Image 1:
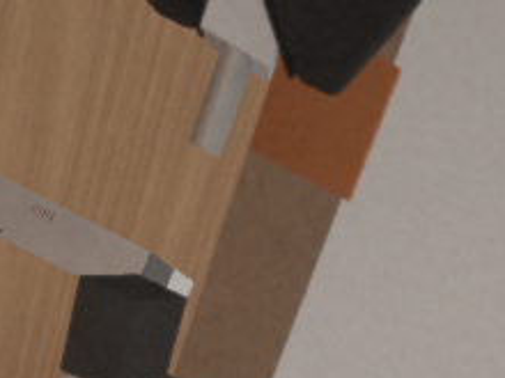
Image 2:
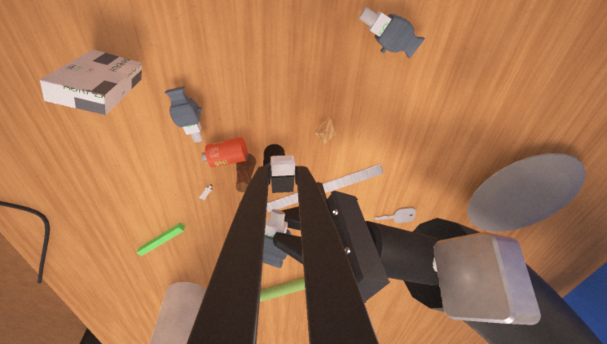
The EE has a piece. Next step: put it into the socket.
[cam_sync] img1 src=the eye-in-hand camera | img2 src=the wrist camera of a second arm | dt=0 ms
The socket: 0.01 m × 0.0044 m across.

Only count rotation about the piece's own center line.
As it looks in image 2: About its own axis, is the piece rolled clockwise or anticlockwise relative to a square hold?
clockwise
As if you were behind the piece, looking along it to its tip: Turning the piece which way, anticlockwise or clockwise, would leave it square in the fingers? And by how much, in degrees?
22° clockwise
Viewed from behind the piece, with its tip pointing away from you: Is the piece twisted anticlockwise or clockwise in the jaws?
anticlockwise
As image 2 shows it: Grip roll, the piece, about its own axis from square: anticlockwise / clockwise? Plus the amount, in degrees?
22° clockwise
